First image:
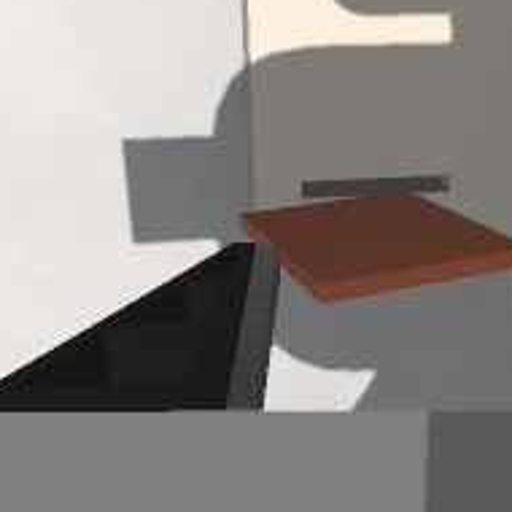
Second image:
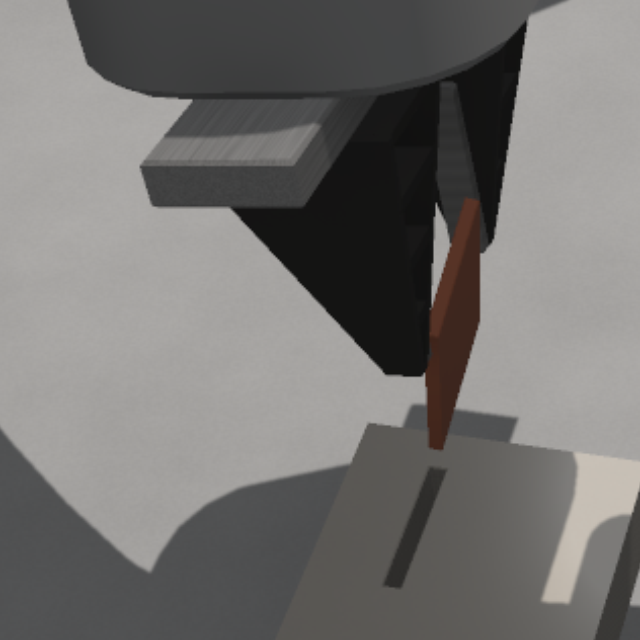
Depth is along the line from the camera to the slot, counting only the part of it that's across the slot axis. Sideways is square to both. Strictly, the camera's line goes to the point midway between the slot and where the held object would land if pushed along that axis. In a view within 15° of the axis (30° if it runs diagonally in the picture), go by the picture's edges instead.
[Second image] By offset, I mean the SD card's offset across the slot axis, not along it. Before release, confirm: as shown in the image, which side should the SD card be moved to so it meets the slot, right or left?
Left
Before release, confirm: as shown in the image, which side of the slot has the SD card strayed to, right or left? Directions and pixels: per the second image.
Right
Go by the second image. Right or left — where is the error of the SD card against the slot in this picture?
Right
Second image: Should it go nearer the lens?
Yes
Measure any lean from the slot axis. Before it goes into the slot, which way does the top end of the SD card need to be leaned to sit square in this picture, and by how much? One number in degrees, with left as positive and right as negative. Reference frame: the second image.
3°
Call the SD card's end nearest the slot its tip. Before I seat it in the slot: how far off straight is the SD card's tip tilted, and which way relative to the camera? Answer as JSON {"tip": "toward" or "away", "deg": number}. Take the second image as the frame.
{"tip": "away", "deg": 14}
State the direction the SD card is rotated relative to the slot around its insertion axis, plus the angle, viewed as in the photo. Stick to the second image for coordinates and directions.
counterclockwise, 2°
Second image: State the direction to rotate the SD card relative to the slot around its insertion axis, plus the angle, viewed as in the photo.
clockwise, 2°
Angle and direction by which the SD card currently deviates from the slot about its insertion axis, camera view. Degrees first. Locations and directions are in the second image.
2° counterclockwise
